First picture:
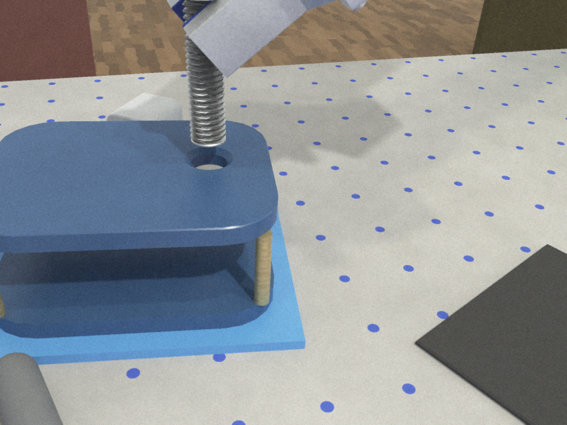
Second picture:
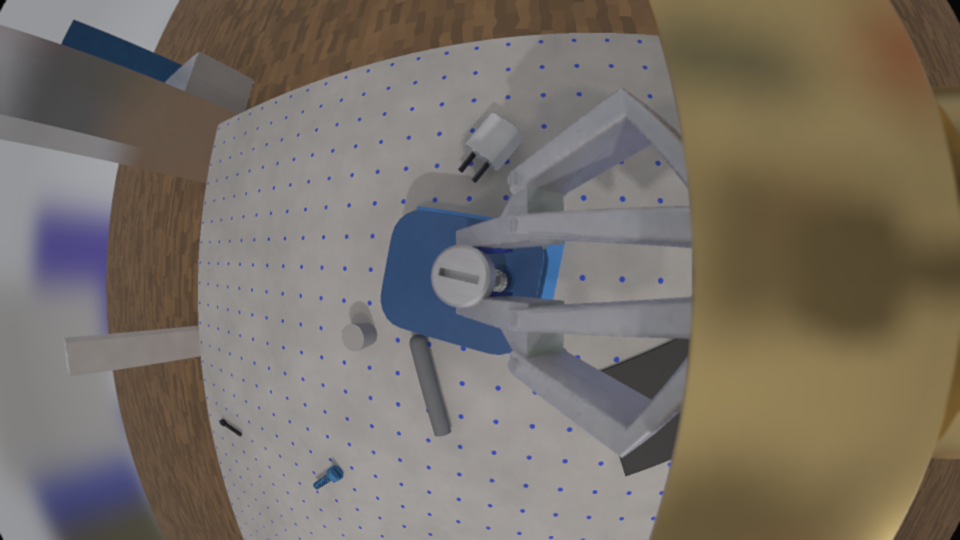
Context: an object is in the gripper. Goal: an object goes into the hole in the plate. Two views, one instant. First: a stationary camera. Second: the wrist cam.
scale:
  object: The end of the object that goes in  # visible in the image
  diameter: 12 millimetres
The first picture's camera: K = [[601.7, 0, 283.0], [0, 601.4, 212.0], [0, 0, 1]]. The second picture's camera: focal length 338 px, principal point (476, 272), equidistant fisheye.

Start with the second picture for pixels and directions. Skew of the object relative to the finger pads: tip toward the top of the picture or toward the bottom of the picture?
Down
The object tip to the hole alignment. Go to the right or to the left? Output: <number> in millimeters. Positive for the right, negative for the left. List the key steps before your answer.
Tip at (496, 281), hole at (500, 279)
Gap along the axis ≈ 7.1 mm
Pushed straight in, it lands at (499, 281)
Its miss has a component of 0.6 px to the left
Scale that way ≈ 1.81 px/mm
Offset = 0.6 / 1.81 = 0.3 mm
Final answer: +0.3
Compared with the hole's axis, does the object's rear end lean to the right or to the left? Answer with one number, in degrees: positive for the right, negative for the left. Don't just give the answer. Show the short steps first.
Tip at (496, 281)
50 mm back along its center line: (465, 276)
If it were straight, that would be at (466, 282)
The difference has a component of 1.5 px to the left
At about 2.51 px/mm, that's 1.5 / 2.51 = 0.6 mm
Its rear end leans asin(0.6 / 50) = 1° that way, so its tip points to the right
Final answer: -1
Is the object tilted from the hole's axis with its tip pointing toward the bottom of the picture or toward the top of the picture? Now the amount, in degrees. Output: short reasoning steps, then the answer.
Tip at (496, 281)
50 mm back along its center line: (465, 276)
If it were straight, that would be at (466, 282)
The difference has a component of 5.4 px toward the top of the picture
At about 2.65 px/mm, that's 5.4 / 2.65 = 2.0 mm
Its rear end leans asin(2.0 / 50) = 2° that way, so its tip points toward the bottom of the picture
Final answer: 2 degrees down
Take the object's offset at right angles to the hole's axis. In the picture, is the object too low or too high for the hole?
It's too low in the picture.
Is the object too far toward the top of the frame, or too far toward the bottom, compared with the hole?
Too far toward the bottom
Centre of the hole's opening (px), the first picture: (209, 157)
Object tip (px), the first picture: (208, 140)
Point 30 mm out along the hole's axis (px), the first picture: (207, 73)
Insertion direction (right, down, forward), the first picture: [-0.05, 0.83, 0.56]
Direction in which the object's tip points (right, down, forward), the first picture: [-0.03, 0.85, 0.53]
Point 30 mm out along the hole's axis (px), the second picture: (485, 279)
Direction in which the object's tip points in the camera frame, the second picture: [0.29, 0.06, 0.95]
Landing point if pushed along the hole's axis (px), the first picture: (208, 159)
